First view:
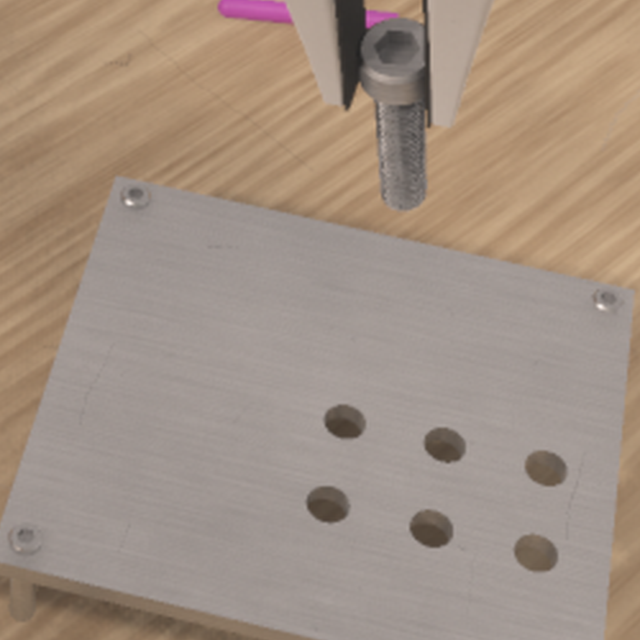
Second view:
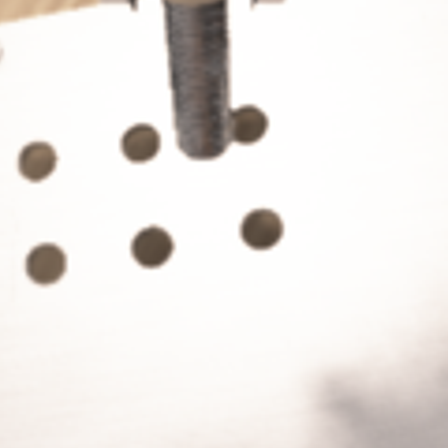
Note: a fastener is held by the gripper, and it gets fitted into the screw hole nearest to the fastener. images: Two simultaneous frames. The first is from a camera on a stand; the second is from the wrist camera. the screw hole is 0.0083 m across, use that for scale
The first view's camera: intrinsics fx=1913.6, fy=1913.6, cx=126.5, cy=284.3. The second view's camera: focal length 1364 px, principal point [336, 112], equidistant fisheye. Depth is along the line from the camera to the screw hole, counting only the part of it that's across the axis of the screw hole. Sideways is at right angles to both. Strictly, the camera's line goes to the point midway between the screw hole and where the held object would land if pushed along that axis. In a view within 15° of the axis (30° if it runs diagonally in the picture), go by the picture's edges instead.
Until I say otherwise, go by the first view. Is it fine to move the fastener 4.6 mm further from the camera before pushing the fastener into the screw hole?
Not yet. That move goes the wrong way. Tilt the fastener's back end 9° to the right and 13° further from the camera, pivoting on its leading end. Move the fastener 4.6 mm nearer to the camera. Then push it straight in.
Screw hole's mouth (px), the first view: [345, 421]
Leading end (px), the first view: [403, 192]
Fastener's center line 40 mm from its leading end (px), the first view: [397, 55]
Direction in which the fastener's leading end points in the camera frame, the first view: [0.15, 0.48, 0.86]
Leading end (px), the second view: [203, 139]
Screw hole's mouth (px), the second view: [261, 229]
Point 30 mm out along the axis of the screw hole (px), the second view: [235, 177]
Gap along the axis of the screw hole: 61.3 mm
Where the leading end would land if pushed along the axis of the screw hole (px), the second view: [265, 254]
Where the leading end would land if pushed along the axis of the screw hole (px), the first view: [348, 403]
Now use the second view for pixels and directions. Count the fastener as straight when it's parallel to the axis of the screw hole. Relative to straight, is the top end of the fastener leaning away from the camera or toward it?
It leans 9 degrees away from the camera.
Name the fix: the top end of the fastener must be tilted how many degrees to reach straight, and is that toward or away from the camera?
9 degrees toward the camera
